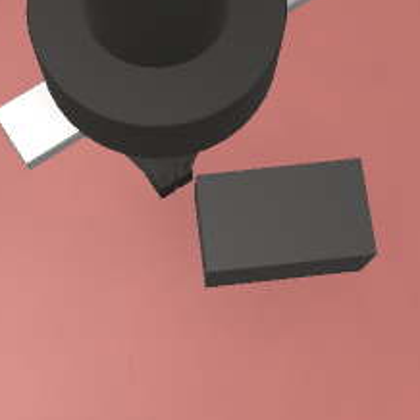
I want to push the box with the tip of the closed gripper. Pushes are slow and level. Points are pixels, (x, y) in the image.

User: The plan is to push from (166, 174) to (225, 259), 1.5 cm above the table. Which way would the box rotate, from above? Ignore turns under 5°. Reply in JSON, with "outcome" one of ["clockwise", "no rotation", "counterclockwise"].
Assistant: {"outcome": "counterclockwise"}
